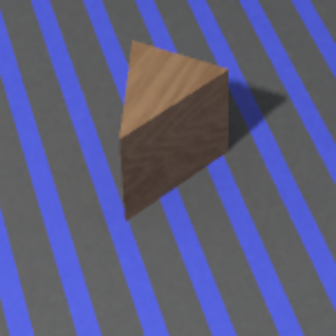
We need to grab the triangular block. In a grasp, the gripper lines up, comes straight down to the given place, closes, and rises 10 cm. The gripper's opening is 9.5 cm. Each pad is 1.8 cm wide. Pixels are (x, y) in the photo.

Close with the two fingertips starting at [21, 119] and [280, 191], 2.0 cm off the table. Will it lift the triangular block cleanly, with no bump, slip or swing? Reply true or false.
true
